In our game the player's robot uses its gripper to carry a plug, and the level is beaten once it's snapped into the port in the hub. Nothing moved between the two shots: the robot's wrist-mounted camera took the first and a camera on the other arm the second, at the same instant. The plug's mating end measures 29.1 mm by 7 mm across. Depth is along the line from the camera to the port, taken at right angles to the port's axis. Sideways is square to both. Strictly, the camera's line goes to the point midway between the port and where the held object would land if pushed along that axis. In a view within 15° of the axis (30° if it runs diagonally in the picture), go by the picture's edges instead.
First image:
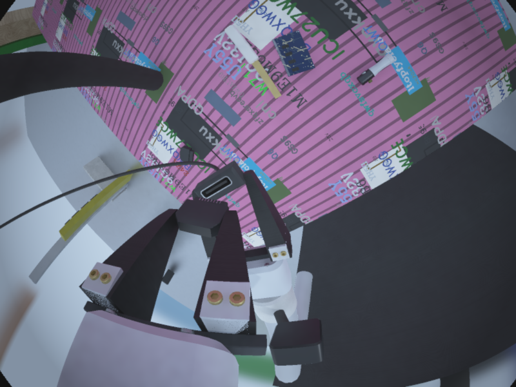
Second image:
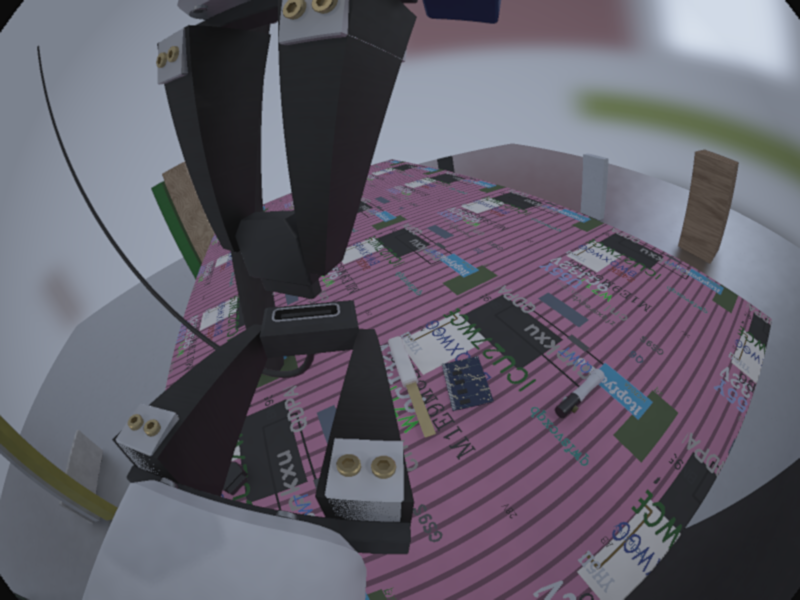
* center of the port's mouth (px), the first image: [215, 187]
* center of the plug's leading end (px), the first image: [211, 202]
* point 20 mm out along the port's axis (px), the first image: [210, 200]
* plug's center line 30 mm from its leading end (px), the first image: [195, 226]
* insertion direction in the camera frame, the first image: [0.00, -0.52, 0.85]
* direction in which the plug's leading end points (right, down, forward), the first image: [0.17, -0.53, 0.83]
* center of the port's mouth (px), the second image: [305, 312]
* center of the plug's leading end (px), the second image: [291, 290]
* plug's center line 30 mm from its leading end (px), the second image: [270, 223]
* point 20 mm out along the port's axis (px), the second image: [299, 275]
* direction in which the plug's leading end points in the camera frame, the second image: [0.09, 0.80, 0.59]
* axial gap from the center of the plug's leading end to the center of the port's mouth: 15 mm
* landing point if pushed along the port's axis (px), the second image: [297, 318]
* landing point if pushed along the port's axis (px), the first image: [215, 192]
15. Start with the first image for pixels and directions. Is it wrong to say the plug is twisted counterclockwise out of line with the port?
Yes
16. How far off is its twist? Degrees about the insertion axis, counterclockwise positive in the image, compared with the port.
-36
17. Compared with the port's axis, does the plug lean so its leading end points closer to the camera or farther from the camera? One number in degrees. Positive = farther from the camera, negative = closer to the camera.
-5
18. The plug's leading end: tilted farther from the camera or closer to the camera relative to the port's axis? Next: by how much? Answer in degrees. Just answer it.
closer, 5°
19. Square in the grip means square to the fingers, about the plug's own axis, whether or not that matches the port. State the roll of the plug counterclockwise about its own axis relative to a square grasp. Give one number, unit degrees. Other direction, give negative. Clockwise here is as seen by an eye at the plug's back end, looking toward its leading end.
-3
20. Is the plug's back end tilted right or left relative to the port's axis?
left
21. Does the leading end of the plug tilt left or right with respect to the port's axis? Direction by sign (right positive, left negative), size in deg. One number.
8
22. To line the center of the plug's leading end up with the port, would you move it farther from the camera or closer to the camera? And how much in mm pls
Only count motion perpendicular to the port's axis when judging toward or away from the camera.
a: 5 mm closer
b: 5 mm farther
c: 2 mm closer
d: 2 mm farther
a
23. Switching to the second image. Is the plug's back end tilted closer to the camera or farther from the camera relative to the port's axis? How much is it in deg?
farther, 5°
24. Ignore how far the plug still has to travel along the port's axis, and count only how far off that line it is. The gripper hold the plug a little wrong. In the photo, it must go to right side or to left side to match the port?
Right side
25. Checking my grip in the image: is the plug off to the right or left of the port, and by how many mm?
Left, 4 mm
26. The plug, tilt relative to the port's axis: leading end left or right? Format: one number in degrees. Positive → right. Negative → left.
8
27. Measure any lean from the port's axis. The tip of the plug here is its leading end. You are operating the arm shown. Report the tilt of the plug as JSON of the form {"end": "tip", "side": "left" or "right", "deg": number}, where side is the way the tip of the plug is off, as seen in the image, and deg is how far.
{"end": "tip", "side": "right", "deg": 8}
